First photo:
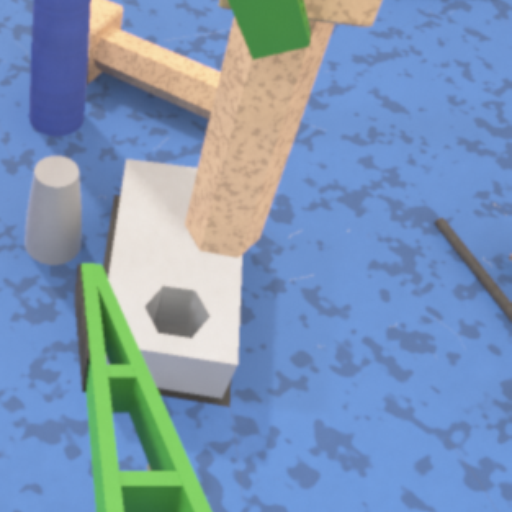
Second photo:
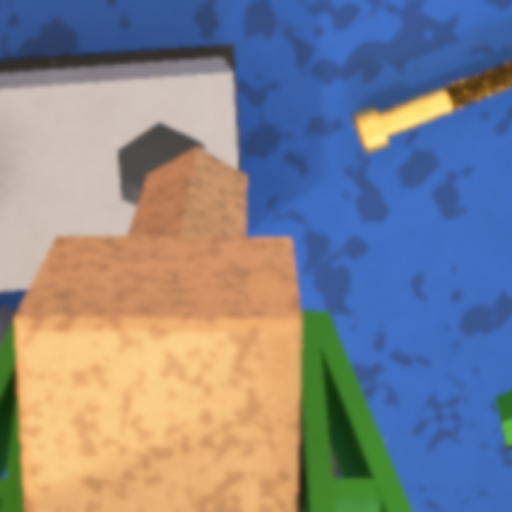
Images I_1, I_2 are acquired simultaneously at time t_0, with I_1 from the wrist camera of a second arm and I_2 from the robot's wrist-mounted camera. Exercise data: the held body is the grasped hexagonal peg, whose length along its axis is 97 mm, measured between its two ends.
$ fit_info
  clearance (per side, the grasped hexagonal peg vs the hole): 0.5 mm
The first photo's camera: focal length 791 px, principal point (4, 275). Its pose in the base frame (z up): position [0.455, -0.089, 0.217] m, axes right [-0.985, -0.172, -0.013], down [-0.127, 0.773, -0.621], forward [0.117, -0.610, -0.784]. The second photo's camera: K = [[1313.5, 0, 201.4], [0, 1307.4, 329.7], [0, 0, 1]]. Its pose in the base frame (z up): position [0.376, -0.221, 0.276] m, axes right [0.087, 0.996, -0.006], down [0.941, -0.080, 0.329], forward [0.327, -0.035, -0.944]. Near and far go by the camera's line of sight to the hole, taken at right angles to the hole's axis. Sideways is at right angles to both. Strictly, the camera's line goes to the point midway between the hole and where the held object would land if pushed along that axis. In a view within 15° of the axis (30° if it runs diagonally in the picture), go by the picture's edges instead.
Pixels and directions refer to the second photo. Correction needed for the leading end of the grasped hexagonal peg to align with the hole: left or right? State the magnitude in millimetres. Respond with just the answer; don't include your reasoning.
3.4 mm left
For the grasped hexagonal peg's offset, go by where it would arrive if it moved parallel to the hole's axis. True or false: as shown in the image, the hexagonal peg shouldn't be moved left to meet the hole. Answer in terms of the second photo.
False
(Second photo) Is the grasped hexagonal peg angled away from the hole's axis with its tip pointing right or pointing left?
Right
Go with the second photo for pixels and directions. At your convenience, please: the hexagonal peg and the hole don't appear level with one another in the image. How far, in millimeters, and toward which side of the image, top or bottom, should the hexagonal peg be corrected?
Toward the bottom, 4.6 mm
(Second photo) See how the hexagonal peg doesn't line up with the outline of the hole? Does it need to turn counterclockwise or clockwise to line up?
counterclockwise
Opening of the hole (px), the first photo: (177, 311)
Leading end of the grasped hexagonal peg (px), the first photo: (221, 232)
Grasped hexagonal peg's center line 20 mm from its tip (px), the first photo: (238, 172)
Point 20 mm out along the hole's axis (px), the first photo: (188, 274)
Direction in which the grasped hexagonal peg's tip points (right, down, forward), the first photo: [0.01, 0.64, 0.77]
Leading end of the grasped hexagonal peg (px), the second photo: (197, 202)
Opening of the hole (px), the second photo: (162, 171)
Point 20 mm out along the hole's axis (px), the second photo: (168, 194)
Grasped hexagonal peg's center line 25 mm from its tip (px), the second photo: (190, 243)
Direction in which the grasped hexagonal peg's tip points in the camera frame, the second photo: [0.03, -0.33, 0.94]
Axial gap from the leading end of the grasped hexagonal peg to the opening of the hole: 45.4 mm
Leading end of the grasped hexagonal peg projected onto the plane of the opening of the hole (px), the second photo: (180, 148)
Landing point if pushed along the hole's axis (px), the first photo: (191, 324)
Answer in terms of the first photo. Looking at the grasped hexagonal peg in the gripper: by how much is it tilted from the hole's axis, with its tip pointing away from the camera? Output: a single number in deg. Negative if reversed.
-6
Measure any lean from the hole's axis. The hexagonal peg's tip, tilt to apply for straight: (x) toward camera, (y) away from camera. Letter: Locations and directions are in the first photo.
y
